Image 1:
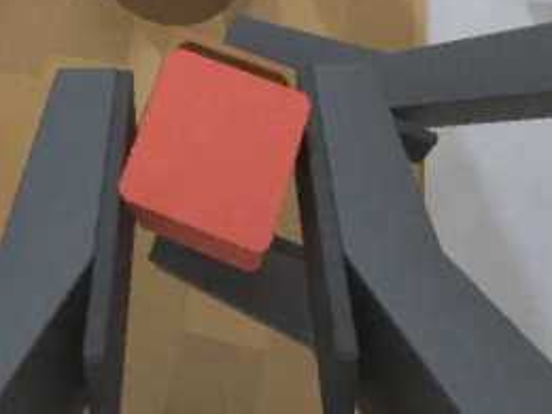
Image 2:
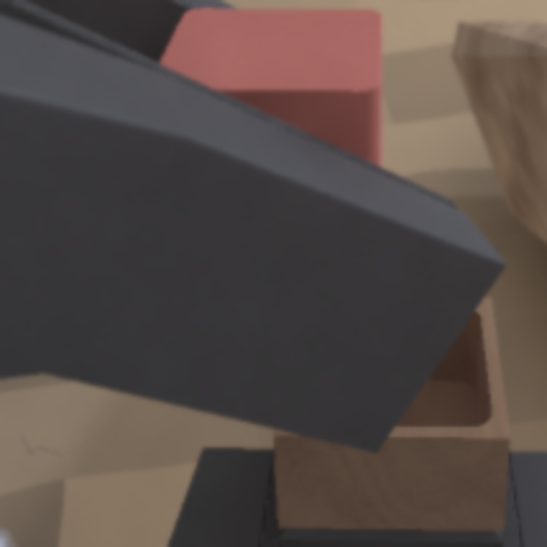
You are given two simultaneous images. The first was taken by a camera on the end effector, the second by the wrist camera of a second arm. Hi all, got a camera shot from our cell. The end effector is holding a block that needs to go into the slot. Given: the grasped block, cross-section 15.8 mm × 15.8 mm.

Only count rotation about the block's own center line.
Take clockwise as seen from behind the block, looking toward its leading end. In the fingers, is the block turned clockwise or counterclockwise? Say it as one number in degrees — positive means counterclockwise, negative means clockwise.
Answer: -21
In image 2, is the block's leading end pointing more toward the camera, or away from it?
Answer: Away
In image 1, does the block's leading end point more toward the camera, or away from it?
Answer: Away
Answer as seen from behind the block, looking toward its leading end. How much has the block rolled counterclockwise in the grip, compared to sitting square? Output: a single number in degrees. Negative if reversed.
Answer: -21
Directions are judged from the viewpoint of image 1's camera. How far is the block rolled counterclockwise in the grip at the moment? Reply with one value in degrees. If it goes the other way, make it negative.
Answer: -21
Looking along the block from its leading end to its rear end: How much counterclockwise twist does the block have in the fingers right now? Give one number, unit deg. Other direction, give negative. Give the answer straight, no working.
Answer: 21
